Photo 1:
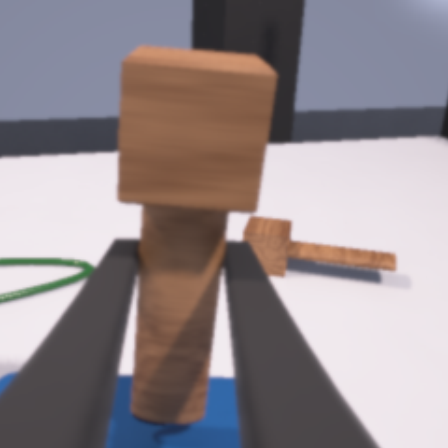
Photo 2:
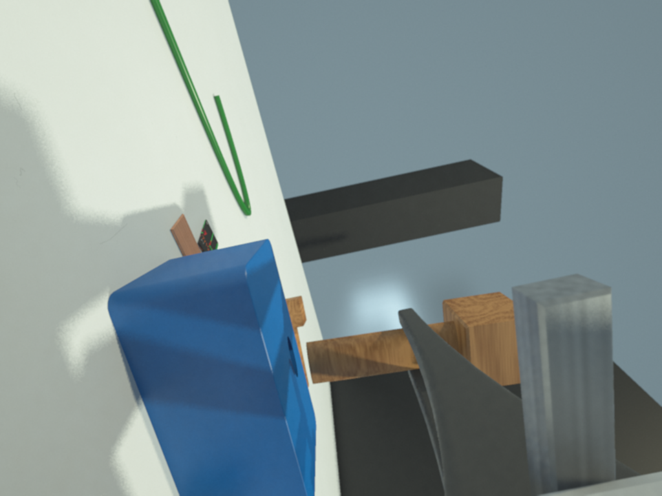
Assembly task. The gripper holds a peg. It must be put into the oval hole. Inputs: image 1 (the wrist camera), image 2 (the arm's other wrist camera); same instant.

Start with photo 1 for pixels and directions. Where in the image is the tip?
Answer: (167, 411)

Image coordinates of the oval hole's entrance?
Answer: (168, 414)

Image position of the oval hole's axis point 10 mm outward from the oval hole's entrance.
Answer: (168, 387)

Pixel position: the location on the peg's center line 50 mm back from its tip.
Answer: (182, 249)

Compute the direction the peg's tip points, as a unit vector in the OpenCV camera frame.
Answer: [-0.08, 0.92, 0.38]

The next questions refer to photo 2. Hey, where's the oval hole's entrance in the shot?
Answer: (292, 356)

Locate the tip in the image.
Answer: (309, 363)

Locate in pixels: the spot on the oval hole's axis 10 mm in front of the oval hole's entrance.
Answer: (313, 352)

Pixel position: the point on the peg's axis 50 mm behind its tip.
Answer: (419, 347)

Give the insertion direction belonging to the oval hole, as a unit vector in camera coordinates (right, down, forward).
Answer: [-0.98, 0.21, 0.02]

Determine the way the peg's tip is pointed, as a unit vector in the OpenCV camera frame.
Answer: [-0.99, 0.15, 0.01]

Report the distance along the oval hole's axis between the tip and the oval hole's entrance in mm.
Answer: 8.5 mm

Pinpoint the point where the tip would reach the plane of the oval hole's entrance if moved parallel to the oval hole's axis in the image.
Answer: (291, 367)

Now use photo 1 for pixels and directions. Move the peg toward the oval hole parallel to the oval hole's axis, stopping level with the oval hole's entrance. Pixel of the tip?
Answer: (167, 435)

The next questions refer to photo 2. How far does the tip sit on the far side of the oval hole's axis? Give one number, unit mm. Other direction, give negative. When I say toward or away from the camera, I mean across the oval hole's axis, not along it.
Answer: -7.2

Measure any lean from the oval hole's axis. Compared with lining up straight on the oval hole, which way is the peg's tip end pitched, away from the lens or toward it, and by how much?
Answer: Toward the lens, 2°

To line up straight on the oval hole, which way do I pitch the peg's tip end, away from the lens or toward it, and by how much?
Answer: Away from the lens, 2°

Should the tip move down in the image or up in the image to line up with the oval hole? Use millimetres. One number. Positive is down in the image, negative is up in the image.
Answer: -4.3

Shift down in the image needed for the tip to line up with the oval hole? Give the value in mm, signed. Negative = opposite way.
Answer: -4.3

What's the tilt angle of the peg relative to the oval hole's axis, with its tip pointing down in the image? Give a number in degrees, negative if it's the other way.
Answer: -3

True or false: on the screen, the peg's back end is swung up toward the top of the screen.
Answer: False
